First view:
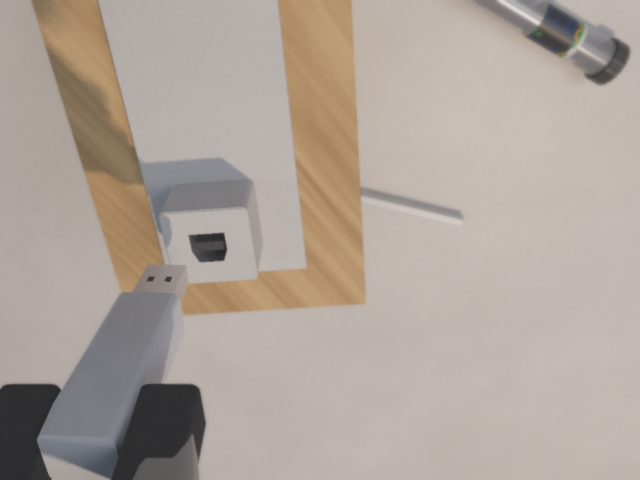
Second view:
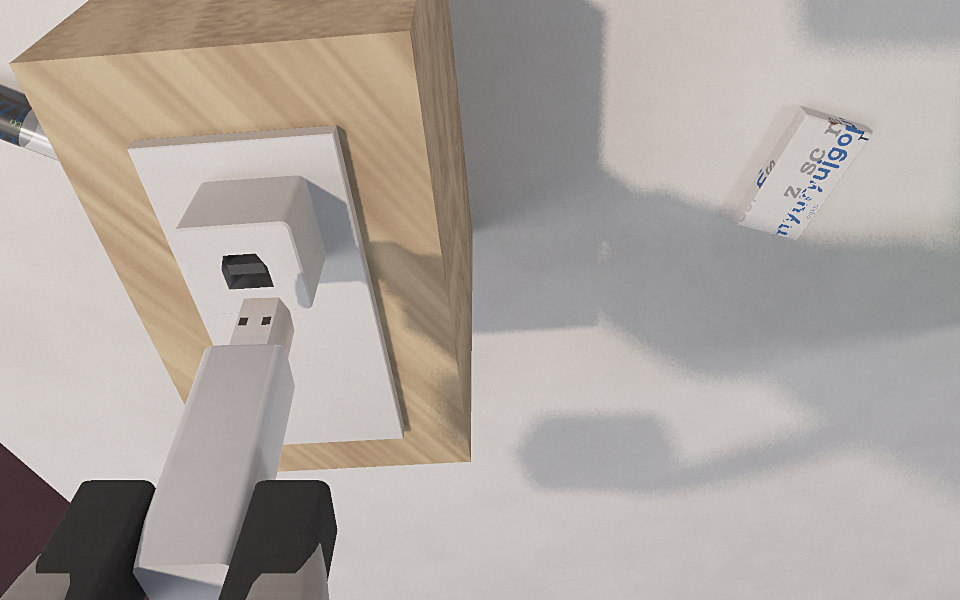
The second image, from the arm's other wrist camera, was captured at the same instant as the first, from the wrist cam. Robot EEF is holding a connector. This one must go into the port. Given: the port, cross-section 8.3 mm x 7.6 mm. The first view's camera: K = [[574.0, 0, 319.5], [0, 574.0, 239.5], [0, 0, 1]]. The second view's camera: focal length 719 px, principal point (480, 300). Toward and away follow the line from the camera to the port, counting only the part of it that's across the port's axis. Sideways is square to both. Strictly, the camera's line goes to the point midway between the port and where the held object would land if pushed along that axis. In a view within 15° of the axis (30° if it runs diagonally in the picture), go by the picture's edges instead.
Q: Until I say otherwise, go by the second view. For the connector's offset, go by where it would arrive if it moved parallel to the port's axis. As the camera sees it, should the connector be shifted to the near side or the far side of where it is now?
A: the far side

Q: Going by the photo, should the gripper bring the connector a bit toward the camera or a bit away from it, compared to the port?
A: A bit away from the camera, 3.3 mm.

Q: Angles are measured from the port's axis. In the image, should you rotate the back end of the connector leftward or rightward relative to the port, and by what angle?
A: Leftward, 2°

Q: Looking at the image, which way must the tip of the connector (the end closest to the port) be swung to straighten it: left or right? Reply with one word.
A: right

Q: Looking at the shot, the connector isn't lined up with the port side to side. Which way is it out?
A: Right

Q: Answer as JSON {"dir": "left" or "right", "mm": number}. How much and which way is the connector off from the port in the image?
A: {"dir": "right", "mm": 5.5}

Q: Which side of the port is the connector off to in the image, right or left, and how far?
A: Right, 5.5 mm

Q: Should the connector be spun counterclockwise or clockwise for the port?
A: Counterclockwise
